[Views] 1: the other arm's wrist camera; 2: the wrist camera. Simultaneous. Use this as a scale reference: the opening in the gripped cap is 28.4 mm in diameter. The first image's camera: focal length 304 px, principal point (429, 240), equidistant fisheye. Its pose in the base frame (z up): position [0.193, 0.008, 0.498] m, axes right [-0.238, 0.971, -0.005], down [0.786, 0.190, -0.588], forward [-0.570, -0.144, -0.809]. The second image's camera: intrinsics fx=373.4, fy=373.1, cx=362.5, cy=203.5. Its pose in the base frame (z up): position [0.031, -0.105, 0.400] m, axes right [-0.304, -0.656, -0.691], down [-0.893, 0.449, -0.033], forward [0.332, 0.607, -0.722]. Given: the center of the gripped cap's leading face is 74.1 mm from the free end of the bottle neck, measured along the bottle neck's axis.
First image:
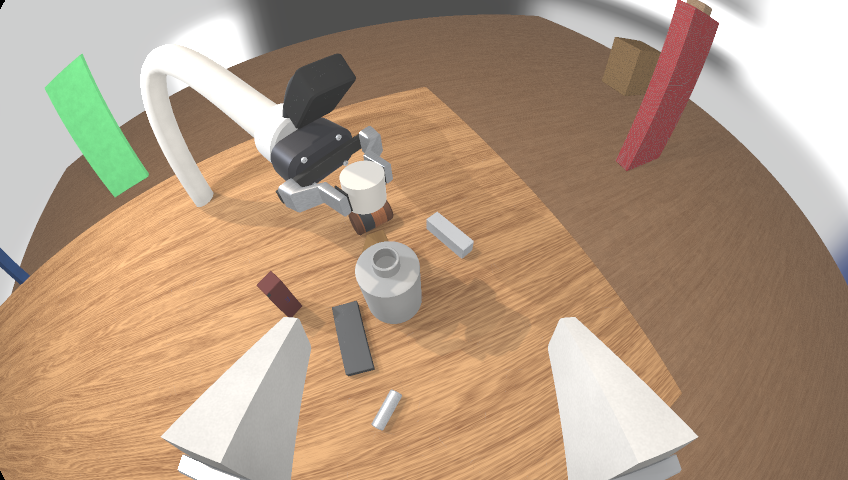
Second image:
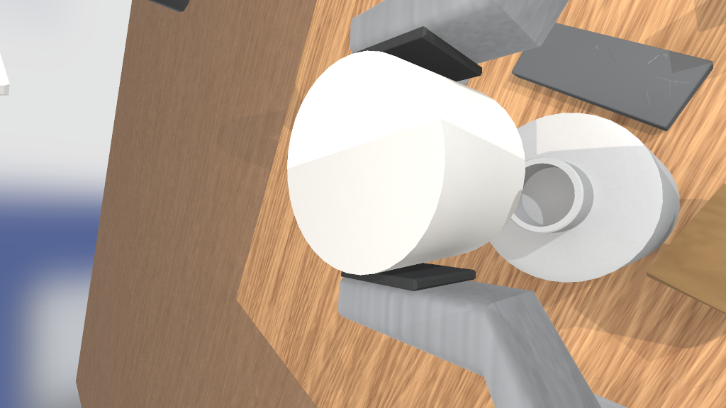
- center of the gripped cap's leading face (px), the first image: (365, 199)
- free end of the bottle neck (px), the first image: (384, 258)
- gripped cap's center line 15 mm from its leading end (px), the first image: (363, 183)
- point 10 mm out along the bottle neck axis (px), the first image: (383, 252)
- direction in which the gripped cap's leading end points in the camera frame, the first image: [-0.04, 0.61, 0.79]
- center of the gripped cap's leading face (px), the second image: (441, 172)
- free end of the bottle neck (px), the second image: (539, 194)
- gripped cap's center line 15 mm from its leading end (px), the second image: (389, 168)
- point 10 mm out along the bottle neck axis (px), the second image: (528, 193)
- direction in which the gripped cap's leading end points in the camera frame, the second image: [0.70, -0.02, 0.72]
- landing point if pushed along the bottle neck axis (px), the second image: (561, 193)
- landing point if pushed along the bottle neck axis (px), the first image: (379, 254)

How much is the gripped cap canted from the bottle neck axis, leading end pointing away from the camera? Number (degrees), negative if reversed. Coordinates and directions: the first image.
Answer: -1

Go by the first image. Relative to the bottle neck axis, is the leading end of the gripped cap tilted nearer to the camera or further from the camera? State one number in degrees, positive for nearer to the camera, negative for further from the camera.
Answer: 1

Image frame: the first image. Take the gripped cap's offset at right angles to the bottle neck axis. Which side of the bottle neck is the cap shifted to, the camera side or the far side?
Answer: The far side, 6 mm.

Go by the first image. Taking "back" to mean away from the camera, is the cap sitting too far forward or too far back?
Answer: too far back

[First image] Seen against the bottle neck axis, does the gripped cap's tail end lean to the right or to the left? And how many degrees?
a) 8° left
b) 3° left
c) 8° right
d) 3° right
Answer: d

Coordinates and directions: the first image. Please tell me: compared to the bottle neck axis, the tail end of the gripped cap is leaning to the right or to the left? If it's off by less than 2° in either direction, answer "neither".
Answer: right
